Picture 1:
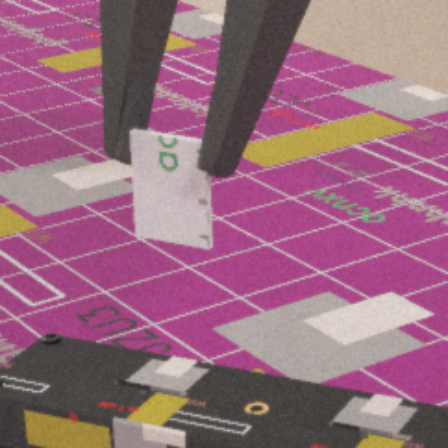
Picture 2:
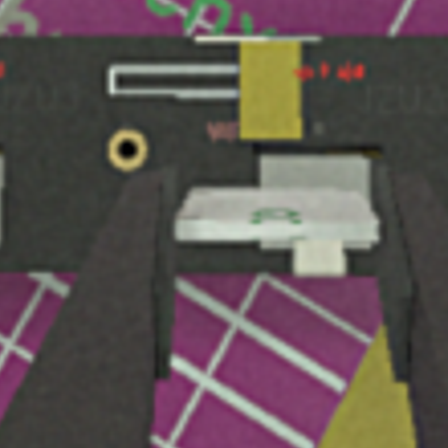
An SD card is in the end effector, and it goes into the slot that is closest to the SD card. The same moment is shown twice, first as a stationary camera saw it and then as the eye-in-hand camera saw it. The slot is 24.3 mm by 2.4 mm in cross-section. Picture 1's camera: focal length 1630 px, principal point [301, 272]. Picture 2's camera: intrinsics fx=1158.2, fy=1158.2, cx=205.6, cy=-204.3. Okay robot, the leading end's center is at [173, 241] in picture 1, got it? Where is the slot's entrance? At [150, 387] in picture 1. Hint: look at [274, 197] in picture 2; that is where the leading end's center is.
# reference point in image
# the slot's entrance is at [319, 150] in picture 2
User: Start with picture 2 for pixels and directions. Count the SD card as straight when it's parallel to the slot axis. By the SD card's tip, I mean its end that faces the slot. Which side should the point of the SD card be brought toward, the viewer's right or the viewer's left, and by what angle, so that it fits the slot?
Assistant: The viewer's left, 2°
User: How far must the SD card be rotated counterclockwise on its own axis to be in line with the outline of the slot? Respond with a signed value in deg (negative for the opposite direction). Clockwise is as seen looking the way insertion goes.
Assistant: 0
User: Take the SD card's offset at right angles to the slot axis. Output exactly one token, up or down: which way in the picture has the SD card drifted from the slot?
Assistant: down
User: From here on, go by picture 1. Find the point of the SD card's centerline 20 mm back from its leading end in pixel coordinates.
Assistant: [170, 175]
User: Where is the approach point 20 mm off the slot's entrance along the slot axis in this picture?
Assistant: [145, 326]
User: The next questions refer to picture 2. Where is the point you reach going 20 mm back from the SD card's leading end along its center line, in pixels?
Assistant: [275, 216]
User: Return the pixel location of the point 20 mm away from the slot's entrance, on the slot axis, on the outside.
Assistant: [328, 160]
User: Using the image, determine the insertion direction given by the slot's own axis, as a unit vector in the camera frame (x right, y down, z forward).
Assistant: [0.02, 0.21, 0.98]
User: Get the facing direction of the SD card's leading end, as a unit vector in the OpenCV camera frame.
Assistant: [0.05, 0.21, 0.98]
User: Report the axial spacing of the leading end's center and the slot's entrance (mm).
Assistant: 47
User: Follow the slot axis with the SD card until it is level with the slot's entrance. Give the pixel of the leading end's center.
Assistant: [264, 165]
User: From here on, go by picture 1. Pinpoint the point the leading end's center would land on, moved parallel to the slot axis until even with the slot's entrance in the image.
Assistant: [184, 389]
